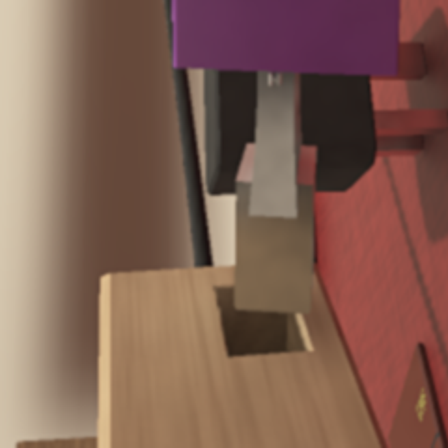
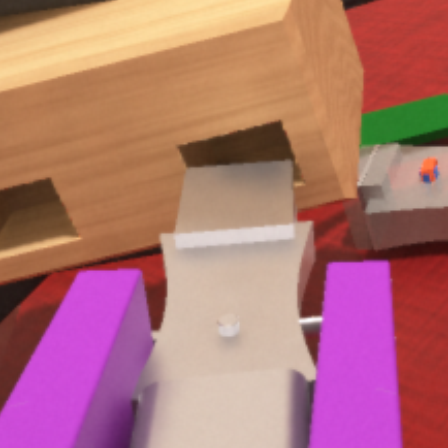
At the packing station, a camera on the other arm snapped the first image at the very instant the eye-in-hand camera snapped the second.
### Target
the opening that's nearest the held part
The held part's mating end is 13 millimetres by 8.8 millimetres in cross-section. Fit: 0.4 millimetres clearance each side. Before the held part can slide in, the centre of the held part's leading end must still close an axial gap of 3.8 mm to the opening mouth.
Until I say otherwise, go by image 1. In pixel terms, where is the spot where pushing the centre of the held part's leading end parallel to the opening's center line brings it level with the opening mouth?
(275, 314)

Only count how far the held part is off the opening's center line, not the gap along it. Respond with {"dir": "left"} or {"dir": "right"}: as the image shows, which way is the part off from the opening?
{"dir": "right"}

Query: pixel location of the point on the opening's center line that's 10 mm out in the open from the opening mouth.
(262, 239)

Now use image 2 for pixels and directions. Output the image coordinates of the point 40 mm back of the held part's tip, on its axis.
(226, 419)

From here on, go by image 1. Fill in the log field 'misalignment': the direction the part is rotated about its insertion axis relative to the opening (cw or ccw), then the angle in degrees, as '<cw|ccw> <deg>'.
cw 14

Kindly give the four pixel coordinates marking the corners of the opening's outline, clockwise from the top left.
(215, 286), (288, 281), (311, 349), (228, 356)

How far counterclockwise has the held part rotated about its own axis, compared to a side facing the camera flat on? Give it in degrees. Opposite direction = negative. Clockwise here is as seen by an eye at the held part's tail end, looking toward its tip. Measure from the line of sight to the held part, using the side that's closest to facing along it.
-3

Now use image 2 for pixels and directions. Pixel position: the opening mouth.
(241, 165)

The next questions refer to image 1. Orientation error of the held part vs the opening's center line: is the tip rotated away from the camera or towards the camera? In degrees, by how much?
Towards, 6°

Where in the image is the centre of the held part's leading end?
(276, 286)

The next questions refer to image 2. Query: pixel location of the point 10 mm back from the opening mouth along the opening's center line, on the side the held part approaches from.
(229, 207)

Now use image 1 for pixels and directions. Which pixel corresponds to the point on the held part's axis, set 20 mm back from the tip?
(278, 123)

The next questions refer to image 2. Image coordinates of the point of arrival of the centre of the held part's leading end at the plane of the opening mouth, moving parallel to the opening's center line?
(246, 176)

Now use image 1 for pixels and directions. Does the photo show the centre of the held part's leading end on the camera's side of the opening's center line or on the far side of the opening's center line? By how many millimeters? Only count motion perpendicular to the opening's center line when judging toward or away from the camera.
Far side, 0.5 mm

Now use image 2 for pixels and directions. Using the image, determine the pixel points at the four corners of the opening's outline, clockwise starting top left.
(177, 147), (280, 121), (303, 183), (203, 207)

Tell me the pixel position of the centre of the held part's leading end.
(242, 192)

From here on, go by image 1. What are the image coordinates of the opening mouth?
(260, 316)

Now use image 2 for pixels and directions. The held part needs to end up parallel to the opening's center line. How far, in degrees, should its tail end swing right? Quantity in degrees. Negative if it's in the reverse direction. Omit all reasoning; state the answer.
-5
